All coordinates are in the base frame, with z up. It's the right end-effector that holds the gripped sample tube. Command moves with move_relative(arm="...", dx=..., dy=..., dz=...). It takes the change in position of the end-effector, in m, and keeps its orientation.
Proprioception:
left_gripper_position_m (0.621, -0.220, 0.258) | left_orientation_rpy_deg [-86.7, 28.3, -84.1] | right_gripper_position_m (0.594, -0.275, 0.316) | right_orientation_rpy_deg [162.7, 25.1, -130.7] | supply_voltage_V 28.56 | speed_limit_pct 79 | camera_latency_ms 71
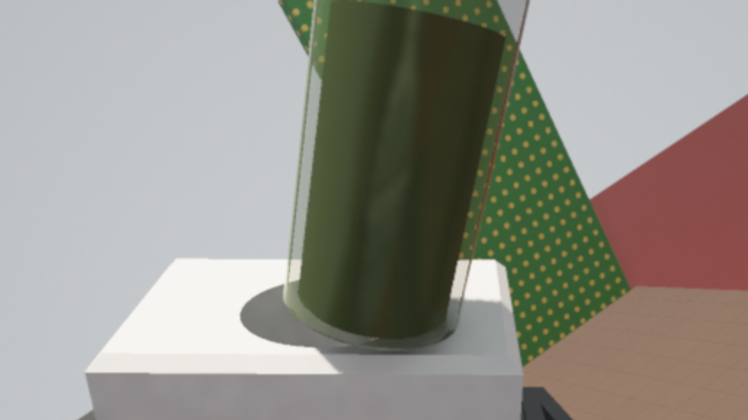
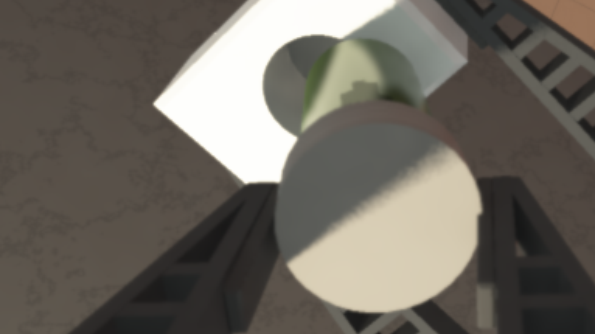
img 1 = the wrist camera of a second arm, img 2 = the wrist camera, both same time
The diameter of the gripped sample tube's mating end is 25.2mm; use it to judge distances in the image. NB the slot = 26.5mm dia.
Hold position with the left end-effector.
move_relative(arm="left", dx=0.000, dy=0.000, dz=0.000)
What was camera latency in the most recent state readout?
71 ms
